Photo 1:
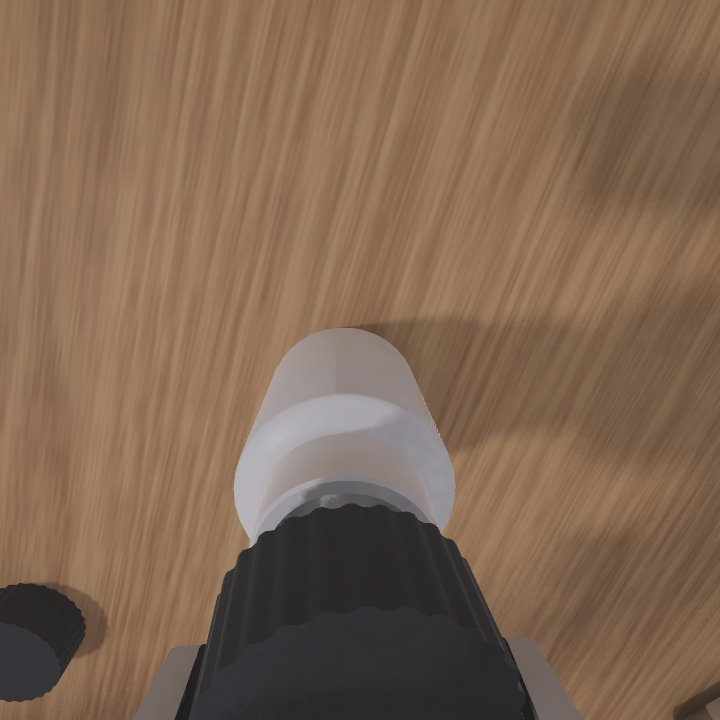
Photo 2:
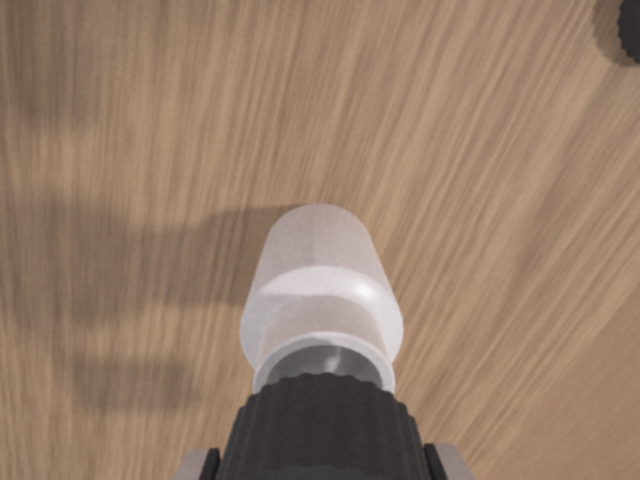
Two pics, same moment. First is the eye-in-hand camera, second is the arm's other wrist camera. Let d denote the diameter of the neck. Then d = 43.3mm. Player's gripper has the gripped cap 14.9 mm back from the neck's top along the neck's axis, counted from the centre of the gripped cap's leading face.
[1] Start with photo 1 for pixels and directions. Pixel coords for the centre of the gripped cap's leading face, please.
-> (348, 613)

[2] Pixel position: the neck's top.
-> (346, 562)

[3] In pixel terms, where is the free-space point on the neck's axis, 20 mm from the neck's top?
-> (347, 644)

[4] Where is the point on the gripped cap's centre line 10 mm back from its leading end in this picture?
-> (353, 664)

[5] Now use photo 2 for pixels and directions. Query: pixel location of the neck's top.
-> (324, 391)

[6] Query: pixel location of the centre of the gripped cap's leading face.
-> (325, 442)

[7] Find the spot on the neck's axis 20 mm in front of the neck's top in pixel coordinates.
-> (326, 457)

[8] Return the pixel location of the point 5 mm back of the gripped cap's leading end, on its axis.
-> (324, 461)

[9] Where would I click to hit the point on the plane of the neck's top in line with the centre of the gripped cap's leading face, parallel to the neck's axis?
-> (323, 395)

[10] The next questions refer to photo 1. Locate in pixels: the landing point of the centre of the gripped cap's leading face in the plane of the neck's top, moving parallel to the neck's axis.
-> (347, 555)

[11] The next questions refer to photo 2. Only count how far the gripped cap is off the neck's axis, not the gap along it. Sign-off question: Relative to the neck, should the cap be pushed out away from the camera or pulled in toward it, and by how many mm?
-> In toward the camera, 2 mm

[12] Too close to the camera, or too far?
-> Too far.

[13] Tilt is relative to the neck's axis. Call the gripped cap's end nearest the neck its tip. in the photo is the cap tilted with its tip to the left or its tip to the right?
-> right

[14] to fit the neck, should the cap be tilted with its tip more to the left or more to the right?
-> left

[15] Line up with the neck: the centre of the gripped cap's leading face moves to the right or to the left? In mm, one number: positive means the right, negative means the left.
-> 0
